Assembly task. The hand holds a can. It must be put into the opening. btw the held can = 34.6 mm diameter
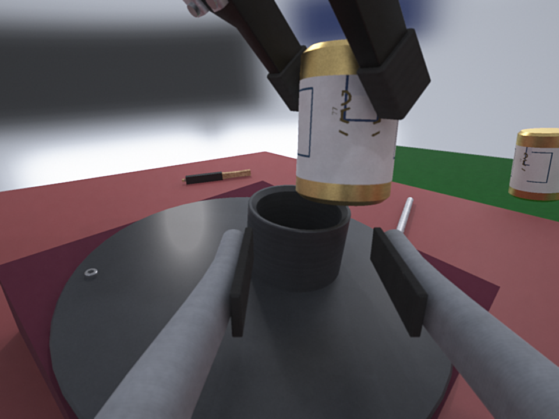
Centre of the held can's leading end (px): (341, 196)
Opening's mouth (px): (299, 204)
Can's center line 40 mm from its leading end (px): (349, 83)
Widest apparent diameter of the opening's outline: 87 px
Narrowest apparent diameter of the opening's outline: 38 px
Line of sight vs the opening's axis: 63.9 degrees
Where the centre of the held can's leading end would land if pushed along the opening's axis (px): (337, 218)
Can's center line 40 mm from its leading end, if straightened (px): (362, 83)
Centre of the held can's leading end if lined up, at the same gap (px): (302, 183)

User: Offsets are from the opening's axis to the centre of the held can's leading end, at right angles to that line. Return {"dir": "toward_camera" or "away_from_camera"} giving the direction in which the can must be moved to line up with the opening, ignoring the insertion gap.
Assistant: {"dir": "away_from_camera"}

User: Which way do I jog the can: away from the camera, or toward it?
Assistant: away

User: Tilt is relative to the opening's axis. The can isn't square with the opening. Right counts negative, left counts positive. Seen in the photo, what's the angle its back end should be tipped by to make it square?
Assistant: -5.4°

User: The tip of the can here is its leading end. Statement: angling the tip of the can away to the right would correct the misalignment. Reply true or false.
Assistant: false

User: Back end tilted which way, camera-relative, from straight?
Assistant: Away from the camera.

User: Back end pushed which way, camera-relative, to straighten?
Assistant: Toward the camera.
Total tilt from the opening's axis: 13.3 degrees
